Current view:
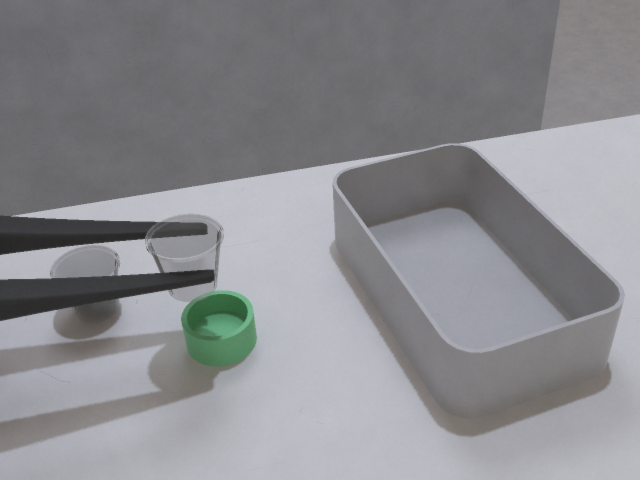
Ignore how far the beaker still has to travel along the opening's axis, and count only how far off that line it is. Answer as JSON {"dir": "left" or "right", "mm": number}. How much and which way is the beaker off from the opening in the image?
{"dir": "left", "mm": 10.8}
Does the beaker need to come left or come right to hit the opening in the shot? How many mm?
Right, 10.8 mm
